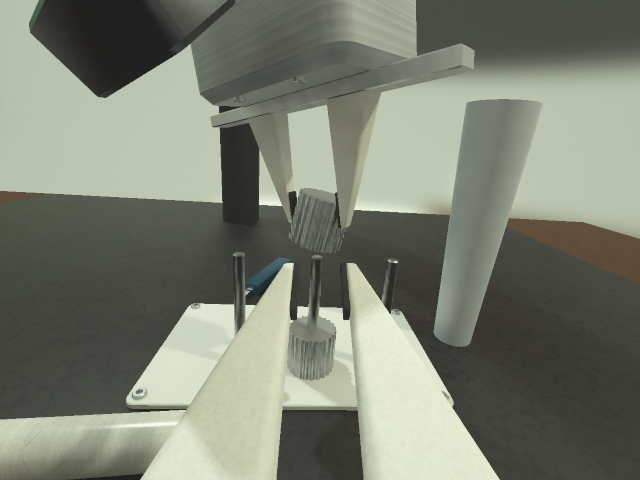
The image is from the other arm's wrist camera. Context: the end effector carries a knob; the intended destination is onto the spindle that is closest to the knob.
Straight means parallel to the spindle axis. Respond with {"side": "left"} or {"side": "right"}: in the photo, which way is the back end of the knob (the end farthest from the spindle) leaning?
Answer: {"side": "right"}
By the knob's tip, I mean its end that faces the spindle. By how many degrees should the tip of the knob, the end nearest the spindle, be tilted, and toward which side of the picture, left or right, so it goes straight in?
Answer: 11° to the right
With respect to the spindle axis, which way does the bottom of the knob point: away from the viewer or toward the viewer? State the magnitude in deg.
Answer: 2° away
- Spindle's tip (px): [317, 256]
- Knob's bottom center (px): [314, 241]
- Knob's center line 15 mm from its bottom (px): [322, 212]
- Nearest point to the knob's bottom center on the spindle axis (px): [318, 241]
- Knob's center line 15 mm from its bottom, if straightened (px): [316, 211]
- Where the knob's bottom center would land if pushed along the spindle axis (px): [313, 256]
